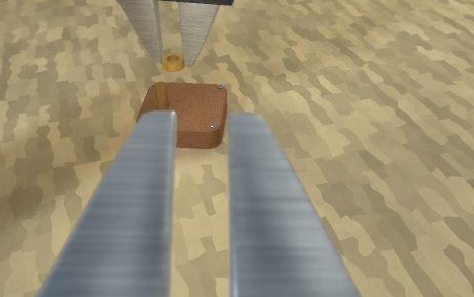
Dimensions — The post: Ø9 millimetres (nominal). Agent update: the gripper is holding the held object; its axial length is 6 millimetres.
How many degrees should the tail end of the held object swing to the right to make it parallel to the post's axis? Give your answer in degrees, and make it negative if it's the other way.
0

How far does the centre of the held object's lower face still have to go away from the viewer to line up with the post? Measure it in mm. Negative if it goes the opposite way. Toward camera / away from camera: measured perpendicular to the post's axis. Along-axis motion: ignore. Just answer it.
-8.4

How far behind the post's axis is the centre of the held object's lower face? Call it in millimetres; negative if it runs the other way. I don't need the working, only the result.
+8.4

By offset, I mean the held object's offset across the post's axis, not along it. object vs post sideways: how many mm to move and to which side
11.1 mm, left

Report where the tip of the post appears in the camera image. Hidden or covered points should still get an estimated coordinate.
x=160, y=85

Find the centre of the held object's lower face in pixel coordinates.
x=174, y=65

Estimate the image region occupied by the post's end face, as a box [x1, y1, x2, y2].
[154, 81, 166, 88]

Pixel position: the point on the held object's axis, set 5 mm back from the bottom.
x=173, y=59

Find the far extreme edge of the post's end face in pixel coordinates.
x=160, y=81

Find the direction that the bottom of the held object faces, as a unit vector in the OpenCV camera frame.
[0.05, 0.79, 0.61]

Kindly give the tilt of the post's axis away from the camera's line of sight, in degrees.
57°

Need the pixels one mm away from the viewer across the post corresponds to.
0.8

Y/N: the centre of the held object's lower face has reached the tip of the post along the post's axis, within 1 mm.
no

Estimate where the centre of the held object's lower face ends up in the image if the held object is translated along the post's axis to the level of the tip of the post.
x=175, y=77

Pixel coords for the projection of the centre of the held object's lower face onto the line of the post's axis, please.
x=159, y=73

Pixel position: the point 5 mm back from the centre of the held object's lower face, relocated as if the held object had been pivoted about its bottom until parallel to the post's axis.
x=173, y=59
